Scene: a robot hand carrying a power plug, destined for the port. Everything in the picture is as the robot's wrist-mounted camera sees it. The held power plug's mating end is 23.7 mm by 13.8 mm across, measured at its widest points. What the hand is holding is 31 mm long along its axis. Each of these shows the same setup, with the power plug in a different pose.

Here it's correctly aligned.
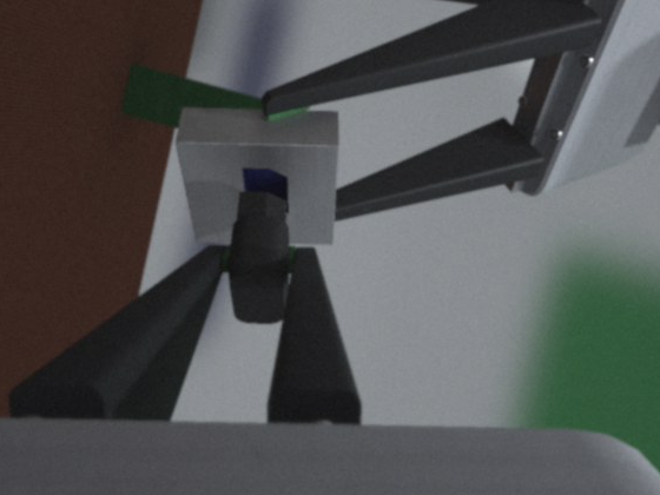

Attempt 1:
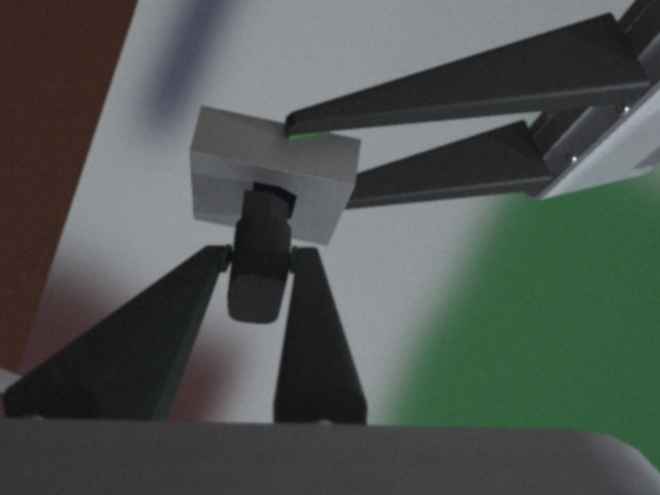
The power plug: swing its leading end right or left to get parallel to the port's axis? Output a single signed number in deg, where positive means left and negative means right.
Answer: -4.8
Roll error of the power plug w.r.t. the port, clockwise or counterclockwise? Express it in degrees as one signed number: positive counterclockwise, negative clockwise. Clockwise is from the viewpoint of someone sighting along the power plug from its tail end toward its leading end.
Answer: -0.3
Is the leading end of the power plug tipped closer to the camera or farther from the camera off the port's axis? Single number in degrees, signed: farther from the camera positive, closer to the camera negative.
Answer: 16.2
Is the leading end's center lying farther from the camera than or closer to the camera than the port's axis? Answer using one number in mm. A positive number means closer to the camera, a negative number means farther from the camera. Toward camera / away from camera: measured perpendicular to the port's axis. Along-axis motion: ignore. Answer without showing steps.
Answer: 1.2
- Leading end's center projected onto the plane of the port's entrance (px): (266, 200)
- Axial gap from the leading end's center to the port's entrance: 6.2 mm

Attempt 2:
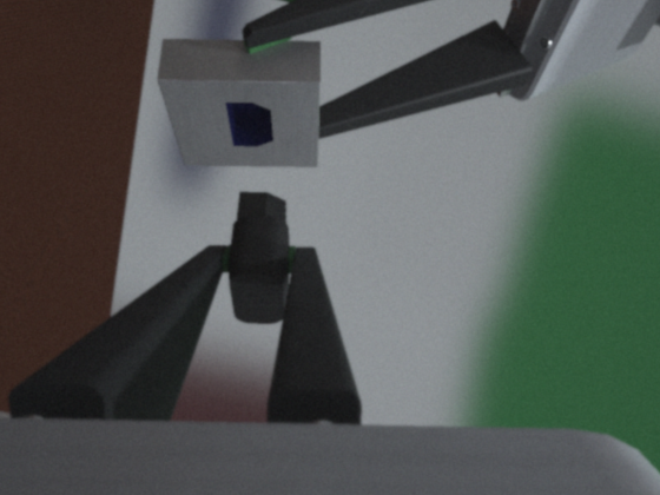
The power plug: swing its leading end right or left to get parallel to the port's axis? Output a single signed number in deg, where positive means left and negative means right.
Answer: 2.0
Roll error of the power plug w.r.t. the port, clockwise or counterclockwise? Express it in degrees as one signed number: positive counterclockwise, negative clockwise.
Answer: 0.0
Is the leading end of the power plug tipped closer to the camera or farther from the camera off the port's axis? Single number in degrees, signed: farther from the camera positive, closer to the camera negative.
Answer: 13.5
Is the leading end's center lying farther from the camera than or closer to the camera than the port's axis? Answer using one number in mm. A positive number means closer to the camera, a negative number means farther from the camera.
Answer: -3.5
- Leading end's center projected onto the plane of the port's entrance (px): (268, 133)
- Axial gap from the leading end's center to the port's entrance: 32.0 mm

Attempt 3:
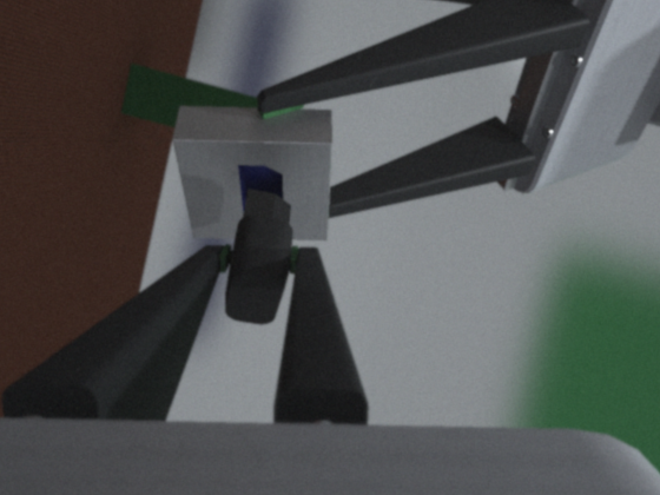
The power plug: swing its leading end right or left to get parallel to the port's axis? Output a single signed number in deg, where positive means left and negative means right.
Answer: 1.9
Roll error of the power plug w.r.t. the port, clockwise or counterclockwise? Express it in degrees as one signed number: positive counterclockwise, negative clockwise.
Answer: -12.0
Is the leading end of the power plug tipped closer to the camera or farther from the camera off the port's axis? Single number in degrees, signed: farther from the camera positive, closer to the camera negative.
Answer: 0.2
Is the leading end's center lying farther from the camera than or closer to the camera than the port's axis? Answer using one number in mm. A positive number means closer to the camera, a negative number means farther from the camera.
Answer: 2.9
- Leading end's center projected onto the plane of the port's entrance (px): (267, 186)
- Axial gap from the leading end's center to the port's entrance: 13.9 mm

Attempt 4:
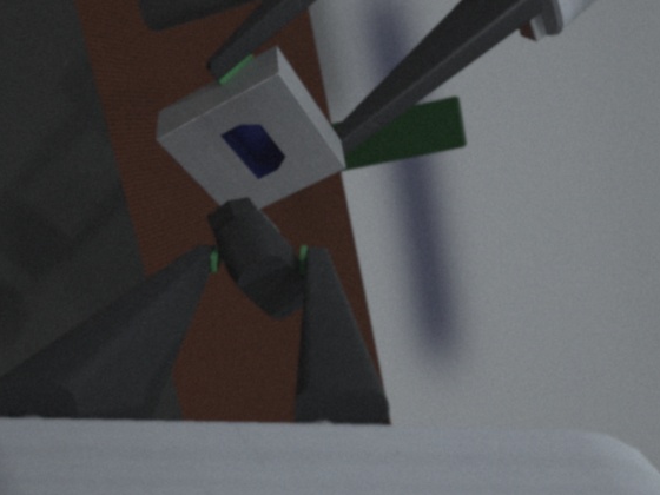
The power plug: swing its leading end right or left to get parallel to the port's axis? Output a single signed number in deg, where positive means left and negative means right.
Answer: -15.0
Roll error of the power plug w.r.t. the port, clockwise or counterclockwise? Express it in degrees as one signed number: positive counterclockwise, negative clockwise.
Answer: 0.1
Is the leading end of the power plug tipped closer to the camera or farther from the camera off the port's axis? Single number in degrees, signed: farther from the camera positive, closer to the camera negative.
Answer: 8.9
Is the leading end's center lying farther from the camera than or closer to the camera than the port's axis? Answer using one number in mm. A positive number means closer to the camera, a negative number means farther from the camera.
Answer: -3.1
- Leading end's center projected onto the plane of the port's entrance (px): (243, 156)
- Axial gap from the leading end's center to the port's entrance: 33.3 mm

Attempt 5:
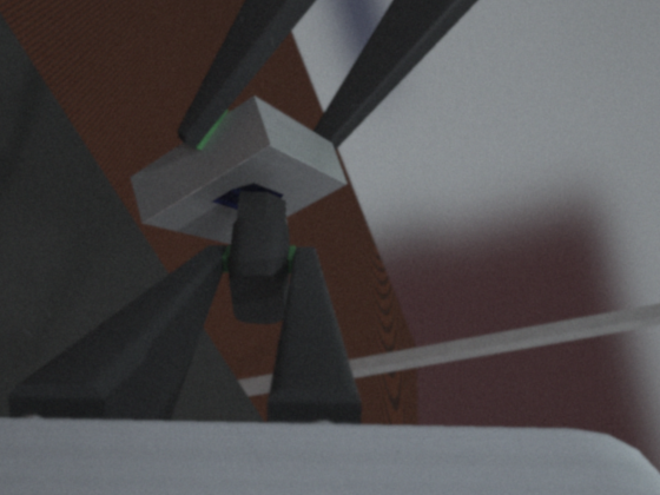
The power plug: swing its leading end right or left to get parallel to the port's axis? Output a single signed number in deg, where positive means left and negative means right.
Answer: 17.0
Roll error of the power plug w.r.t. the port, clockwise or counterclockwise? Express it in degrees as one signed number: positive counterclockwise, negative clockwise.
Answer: -34.4
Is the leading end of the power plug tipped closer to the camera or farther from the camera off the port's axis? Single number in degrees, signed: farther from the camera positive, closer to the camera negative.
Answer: 21.2
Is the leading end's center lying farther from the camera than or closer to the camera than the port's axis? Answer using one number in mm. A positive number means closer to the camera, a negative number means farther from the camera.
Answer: -3.1
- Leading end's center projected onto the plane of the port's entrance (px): (259, 201)
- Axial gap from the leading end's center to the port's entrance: 6.0 mm

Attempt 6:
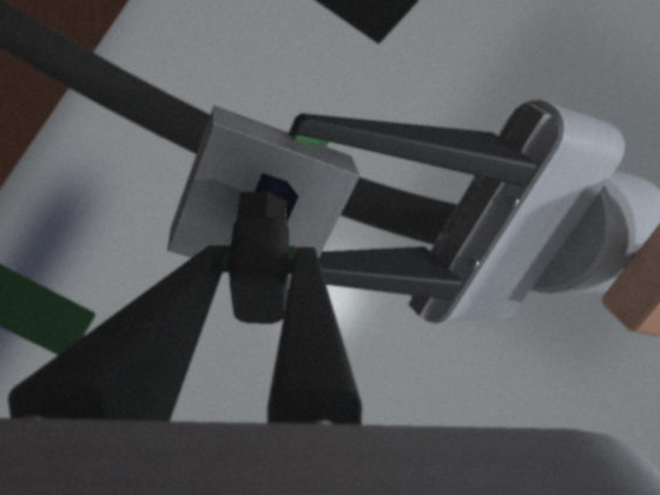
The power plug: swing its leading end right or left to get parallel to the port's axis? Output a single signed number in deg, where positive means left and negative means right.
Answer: 8.6
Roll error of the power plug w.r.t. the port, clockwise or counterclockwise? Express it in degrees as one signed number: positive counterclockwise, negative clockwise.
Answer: 22.9
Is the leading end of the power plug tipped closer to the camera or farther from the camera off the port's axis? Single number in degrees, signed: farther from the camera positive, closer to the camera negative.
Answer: -19.7
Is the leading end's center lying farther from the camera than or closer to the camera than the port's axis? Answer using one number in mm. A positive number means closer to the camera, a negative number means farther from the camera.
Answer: 0.6
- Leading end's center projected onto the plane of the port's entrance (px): (263, 210)
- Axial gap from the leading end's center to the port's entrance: 5.0 mm

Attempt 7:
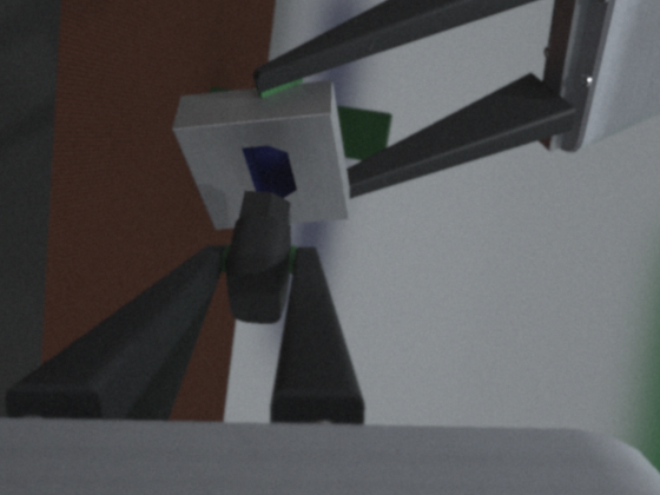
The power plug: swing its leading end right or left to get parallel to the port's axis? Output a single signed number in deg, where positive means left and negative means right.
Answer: 3.1
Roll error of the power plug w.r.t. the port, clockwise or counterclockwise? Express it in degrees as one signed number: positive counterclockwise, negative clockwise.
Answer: -9.8
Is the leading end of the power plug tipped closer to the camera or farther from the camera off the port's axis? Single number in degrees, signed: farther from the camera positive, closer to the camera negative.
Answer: 0.3
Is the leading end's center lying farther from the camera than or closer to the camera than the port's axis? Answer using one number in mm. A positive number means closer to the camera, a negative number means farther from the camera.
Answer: -4.5
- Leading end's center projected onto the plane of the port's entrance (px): (273, 183)
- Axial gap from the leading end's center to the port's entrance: 15.3 mm
